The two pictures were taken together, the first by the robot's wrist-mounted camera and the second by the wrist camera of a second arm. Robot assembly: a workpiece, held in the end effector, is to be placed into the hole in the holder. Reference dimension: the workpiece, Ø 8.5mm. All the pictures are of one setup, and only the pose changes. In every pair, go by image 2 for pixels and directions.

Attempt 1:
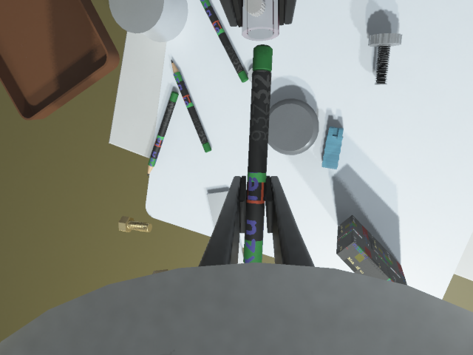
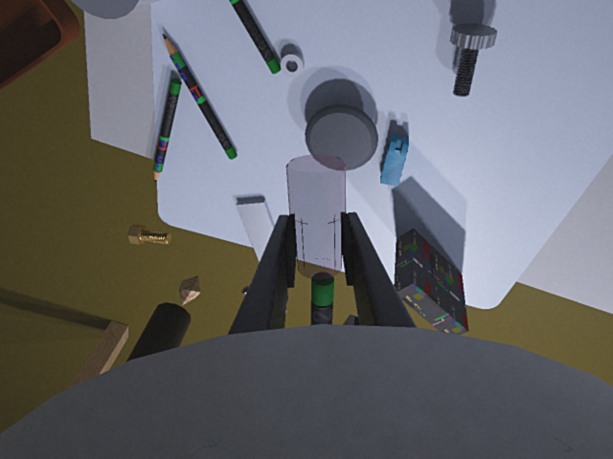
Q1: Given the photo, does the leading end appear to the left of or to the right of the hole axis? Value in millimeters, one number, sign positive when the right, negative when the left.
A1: 1.1
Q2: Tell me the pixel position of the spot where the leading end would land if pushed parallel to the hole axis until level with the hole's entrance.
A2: (322, 265)

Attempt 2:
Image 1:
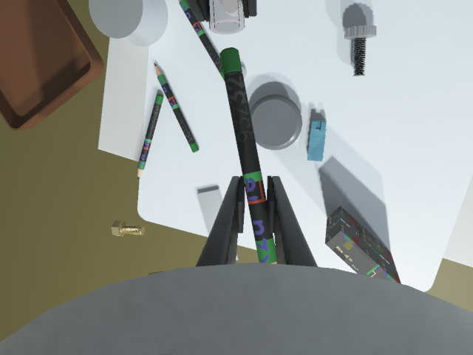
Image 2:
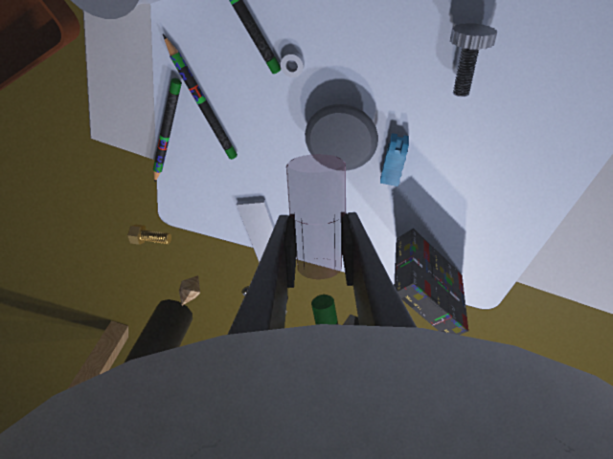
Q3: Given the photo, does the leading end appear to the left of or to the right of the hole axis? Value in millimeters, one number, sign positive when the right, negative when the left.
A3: 0.5
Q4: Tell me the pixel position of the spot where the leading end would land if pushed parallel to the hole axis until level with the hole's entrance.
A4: (321, 272)

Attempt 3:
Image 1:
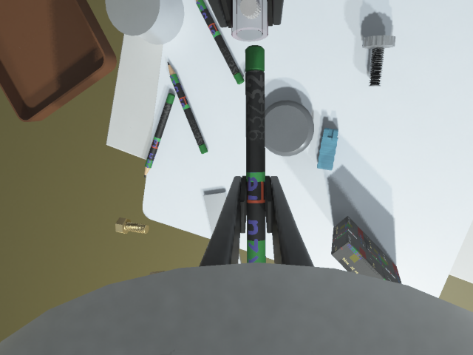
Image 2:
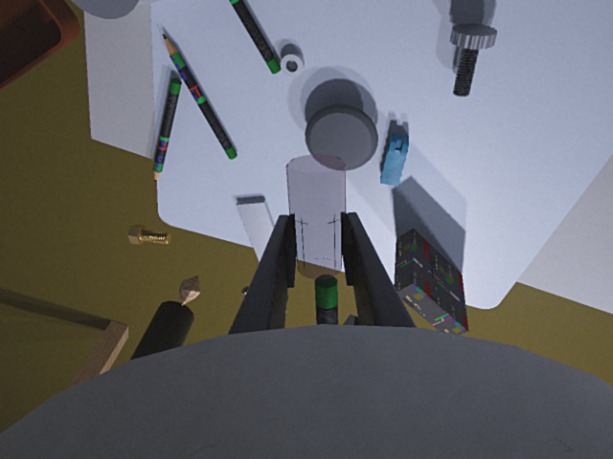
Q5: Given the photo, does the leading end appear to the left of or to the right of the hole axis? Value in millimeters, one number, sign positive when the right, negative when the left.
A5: 2.1
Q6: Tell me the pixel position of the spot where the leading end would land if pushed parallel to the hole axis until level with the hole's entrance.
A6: (325, 266)

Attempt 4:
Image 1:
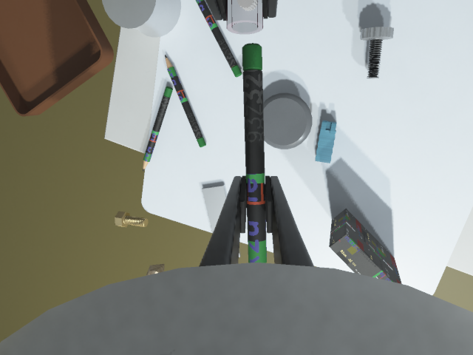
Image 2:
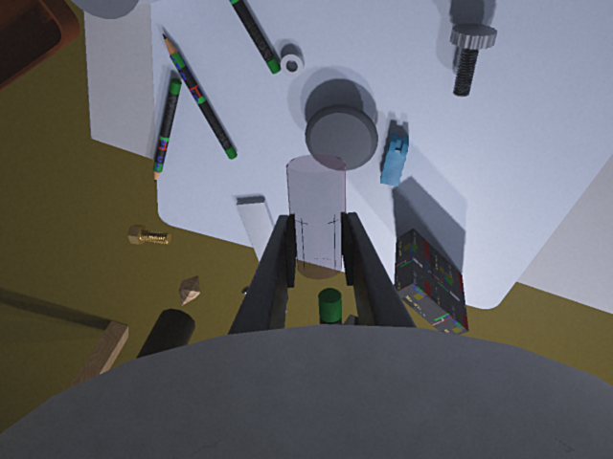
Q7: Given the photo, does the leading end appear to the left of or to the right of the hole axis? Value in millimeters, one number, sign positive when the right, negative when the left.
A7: 3.3
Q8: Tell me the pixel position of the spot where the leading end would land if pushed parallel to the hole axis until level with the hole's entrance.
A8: (329, 272)

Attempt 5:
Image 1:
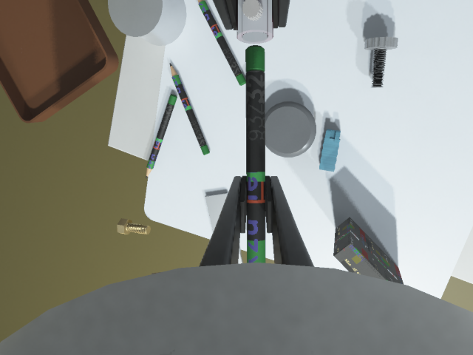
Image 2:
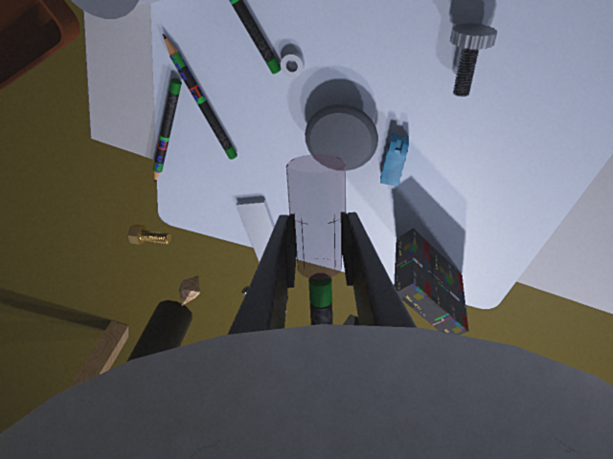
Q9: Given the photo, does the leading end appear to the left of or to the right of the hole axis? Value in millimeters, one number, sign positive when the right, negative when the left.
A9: 0.0
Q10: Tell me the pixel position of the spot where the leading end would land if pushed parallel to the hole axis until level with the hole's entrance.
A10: (319, 266)
